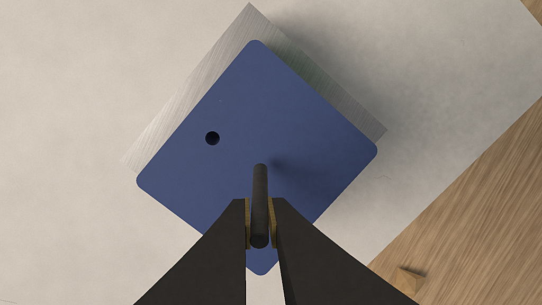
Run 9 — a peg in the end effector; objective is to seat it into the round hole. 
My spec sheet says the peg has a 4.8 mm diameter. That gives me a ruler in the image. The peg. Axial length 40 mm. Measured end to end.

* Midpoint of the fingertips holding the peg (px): (258, 207)
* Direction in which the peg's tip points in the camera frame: [-0.02, -0.41, 0.91]

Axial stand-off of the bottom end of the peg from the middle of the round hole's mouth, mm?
Hard to tell from nearly end-on: about 2 to 17 mm. A side view would settle it.
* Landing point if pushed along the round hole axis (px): (259, 162)

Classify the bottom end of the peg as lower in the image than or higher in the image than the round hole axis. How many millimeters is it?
Lower, 9 mm

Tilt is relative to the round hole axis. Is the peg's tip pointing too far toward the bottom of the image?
No

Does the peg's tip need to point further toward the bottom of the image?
Yes
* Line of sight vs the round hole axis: 12°
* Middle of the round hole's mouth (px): (212, 138)
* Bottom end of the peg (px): (260, 169)

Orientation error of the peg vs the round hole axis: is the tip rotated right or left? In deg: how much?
Right, 3°
